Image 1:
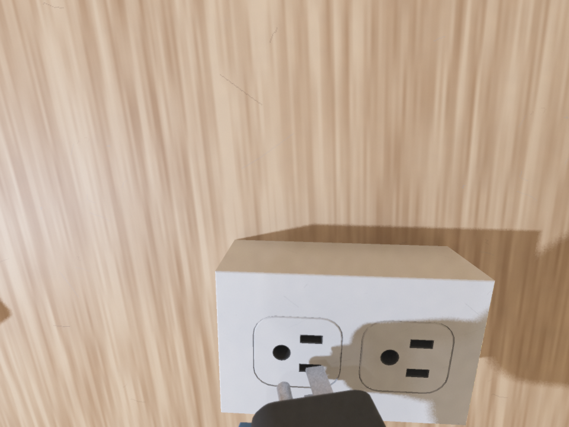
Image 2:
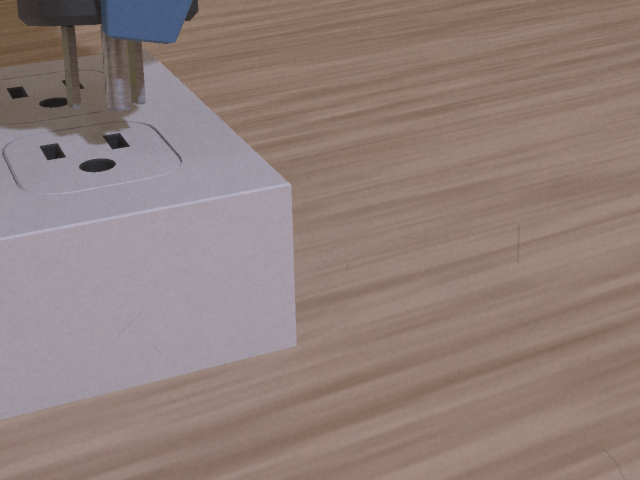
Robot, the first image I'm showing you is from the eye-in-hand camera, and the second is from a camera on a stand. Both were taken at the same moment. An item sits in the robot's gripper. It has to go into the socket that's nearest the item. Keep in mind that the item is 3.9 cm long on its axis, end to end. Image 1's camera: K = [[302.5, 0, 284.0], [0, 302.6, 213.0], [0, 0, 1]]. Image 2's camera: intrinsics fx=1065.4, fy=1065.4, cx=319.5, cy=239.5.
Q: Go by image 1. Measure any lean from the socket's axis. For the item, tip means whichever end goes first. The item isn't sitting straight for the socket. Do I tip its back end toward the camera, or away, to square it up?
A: Toward
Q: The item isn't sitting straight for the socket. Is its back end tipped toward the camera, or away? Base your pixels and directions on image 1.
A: Away
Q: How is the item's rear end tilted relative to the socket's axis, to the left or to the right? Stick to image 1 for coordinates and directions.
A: right
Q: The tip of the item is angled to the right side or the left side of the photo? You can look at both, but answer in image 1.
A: It is angled to the left side.
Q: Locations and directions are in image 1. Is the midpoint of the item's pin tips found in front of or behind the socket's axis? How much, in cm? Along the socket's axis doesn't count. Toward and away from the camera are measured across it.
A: behind, 0.55 cm
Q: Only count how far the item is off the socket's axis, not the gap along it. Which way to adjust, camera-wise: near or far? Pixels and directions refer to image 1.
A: Near.
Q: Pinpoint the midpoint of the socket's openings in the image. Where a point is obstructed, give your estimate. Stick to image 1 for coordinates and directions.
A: (297, 353)
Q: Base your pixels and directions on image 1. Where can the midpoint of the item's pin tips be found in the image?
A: (299, 383)
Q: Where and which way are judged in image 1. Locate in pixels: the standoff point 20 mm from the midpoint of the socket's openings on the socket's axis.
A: (296, 397)
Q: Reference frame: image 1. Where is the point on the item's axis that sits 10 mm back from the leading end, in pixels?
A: (306, 409)
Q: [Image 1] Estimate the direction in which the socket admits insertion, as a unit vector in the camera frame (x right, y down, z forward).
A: [0.04, -0.24, 0.97]
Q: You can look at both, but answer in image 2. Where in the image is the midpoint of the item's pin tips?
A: (112, 107)
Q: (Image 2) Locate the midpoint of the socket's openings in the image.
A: (90, 154)
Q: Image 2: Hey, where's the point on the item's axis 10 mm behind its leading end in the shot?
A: (108, 55)
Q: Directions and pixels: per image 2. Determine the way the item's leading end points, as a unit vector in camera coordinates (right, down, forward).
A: [0.04, 0.98, 0.21]
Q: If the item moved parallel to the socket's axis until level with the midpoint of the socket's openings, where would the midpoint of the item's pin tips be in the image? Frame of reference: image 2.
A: (117, 148)
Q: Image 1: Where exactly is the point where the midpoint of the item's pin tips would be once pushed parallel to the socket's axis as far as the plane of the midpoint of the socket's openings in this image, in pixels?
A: (299, 365)
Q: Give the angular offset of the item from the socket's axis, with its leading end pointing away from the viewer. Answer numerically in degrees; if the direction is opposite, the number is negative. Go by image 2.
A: -14
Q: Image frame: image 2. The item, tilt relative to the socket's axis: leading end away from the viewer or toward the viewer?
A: toward
